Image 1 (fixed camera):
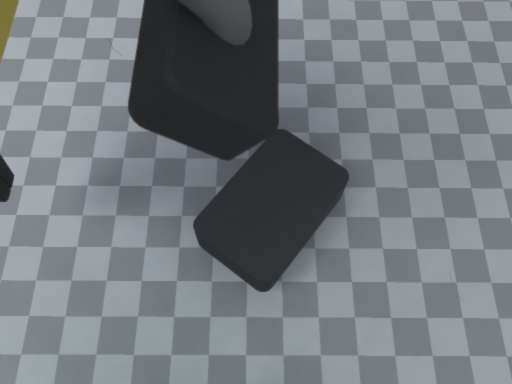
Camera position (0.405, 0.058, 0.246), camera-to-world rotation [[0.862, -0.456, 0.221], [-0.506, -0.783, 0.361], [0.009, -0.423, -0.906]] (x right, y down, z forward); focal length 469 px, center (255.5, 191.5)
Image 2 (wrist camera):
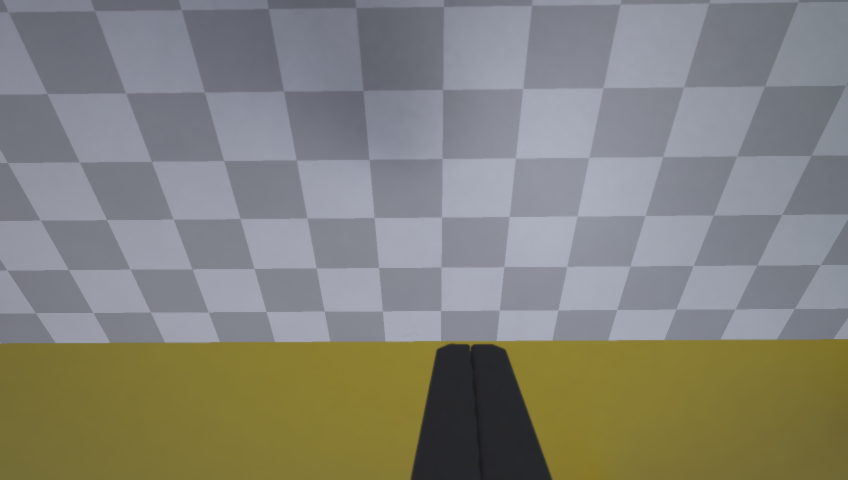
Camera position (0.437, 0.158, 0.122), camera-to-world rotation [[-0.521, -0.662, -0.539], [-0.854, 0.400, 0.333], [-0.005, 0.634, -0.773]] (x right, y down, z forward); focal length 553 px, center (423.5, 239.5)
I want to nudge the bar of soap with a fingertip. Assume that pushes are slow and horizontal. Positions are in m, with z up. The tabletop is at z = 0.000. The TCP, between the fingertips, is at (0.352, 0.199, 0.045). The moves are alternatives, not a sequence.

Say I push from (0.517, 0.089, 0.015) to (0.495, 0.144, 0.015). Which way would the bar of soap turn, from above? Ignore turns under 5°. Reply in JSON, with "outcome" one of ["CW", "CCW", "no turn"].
{"outcome": "CCW"}

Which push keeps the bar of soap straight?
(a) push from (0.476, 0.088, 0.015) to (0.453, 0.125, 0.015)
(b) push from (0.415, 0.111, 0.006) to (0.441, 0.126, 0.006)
(b)

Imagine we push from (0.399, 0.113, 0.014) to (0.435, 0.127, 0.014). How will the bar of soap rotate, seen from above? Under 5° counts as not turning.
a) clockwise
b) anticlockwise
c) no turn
c

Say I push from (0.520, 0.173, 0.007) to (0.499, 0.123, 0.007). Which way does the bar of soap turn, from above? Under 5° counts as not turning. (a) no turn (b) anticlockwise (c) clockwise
c

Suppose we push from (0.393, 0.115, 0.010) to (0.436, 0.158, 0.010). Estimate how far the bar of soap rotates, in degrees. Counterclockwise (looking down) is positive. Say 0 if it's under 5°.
-27

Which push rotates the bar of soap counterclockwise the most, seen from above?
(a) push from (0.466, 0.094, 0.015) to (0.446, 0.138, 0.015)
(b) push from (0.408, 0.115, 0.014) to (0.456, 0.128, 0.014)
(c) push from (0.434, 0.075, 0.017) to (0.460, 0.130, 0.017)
(b)

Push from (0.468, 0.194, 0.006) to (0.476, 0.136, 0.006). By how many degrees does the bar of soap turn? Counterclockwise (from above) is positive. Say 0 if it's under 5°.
-25
